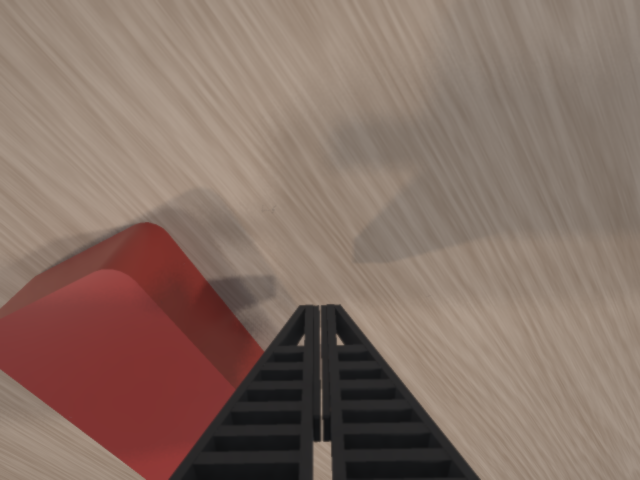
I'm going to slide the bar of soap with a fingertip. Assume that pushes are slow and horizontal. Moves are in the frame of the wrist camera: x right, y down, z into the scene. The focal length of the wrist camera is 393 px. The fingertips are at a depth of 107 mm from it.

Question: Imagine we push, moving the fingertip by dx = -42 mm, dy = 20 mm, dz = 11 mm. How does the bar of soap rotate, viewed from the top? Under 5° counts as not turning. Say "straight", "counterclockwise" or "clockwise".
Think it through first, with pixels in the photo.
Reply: The push goes from [320, 316] to [179, 374].
In the photo, it goes mostly left.
The center of mass is at [156, 367]. Projected to the push's height, it's at [147, 387].
The push's line passes through the center of mass.
Pushing left, through the center of mass, slides it with almost no turn.
Answer: straight

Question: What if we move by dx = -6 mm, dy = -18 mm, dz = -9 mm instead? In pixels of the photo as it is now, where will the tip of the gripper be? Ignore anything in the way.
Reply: [297, 252]

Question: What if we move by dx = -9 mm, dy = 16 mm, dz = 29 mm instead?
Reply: [295, 347]

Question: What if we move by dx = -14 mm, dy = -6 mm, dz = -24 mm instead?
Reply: [252, 312]

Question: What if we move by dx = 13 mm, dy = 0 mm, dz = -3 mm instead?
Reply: [368, 318]
